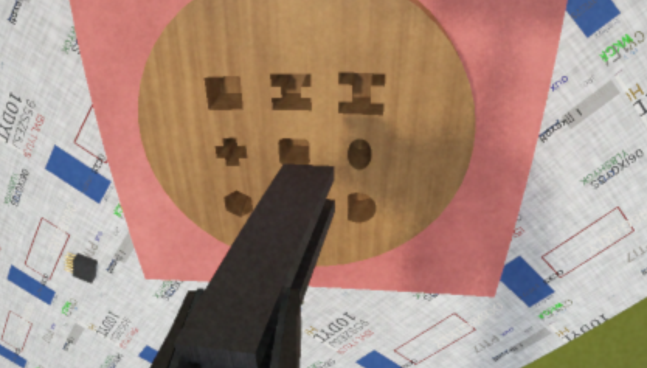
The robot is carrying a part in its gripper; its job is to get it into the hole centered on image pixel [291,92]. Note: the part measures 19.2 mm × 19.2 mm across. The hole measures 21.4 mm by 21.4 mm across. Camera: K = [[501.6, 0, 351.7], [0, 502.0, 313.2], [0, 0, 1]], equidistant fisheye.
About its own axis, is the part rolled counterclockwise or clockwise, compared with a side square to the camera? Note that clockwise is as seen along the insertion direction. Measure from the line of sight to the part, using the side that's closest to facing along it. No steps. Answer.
Counterclockwise
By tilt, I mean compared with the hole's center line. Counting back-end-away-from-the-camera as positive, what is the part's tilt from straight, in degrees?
-4 degrees
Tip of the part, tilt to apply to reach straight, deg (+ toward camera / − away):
4°
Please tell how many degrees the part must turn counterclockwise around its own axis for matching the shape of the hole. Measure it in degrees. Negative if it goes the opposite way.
-2
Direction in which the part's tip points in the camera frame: [0.15, -0.64, 0.75]
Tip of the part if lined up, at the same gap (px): [252, 182]
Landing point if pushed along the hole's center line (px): [332, 96]
